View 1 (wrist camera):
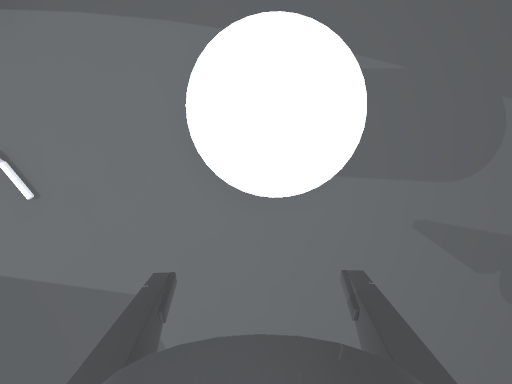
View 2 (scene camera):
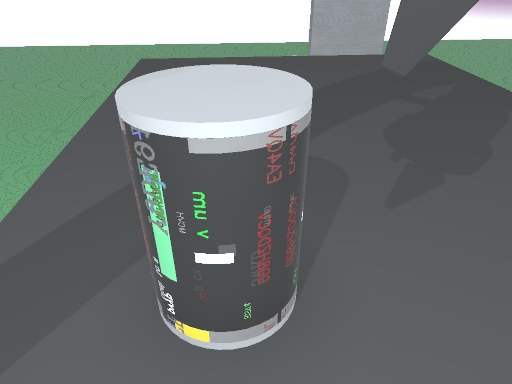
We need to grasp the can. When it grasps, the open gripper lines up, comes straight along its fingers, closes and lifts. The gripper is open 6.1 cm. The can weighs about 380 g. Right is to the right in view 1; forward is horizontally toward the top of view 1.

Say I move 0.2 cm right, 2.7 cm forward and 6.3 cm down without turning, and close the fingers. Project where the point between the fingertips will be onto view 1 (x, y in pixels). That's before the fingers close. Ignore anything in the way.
(260, 182)

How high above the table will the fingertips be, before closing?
6.8 cm

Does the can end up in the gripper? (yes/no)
no

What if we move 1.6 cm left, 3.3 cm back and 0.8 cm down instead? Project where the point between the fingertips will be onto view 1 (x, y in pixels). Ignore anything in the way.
(220, 344)

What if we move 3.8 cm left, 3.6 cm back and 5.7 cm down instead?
(189, 295)

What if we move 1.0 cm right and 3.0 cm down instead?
(280, 249)

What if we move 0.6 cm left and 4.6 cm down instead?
(245, 239)
